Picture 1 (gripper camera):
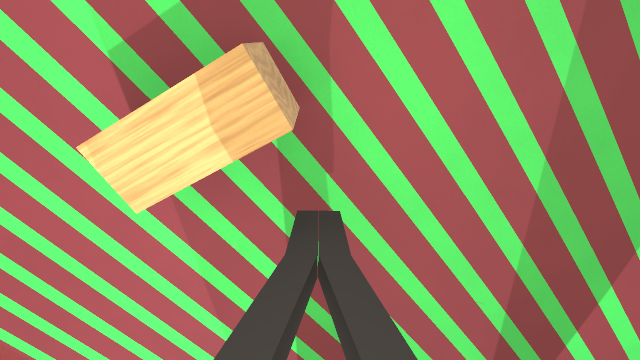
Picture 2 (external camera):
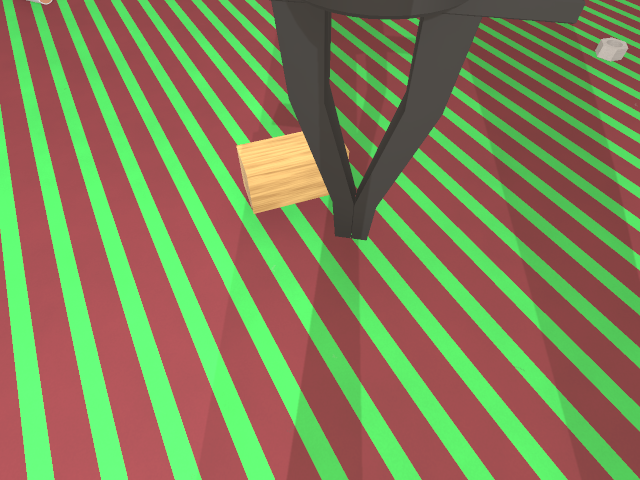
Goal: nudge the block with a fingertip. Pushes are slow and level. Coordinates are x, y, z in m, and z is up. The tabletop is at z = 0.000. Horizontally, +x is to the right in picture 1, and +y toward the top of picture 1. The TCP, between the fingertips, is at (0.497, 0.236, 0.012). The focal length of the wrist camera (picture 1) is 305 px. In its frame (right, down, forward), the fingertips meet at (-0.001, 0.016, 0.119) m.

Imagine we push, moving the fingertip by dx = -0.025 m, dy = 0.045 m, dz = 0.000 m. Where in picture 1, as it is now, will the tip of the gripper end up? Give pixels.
(243, 105)

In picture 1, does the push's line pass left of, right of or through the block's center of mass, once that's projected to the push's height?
Right of it

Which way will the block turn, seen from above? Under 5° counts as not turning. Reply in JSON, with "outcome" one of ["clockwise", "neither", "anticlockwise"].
{"outcome": "anticlockwise"}

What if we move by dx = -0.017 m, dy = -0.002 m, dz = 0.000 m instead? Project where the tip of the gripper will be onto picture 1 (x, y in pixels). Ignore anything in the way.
(274, 225)
